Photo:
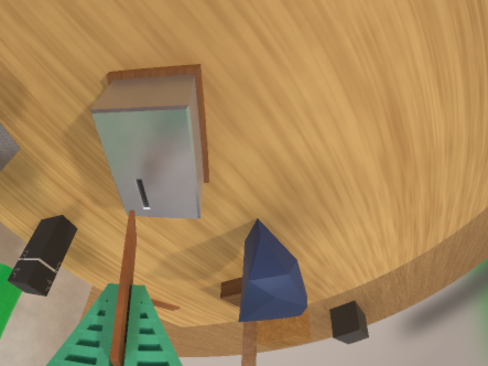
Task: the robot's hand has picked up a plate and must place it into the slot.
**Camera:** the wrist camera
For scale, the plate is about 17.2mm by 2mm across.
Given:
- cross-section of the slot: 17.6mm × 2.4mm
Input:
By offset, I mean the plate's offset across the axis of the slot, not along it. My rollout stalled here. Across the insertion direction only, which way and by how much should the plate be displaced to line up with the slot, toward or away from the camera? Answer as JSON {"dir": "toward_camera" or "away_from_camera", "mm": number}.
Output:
{"dir": "toward_camera", "mm": 4}
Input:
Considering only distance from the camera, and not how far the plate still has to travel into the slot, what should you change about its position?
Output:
Move it closer to the camera
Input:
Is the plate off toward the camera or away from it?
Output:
away
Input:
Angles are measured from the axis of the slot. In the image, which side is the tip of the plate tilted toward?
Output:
Left
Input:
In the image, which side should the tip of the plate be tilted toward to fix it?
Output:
Right
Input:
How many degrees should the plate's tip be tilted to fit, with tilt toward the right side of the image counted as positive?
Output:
7°
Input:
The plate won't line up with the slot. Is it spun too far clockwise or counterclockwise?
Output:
It's spun 8° too far clockwise.
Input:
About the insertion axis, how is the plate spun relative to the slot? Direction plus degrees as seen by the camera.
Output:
CW 8°
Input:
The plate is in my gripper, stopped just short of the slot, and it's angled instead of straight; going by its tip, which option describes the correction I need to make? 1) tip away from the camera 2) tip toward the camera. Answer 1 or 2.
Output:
2
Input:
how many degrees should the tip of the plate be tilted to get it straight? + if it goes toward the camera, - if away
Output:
+13°
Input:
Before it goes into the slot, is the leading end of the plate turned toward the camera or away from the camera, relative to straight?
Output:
away
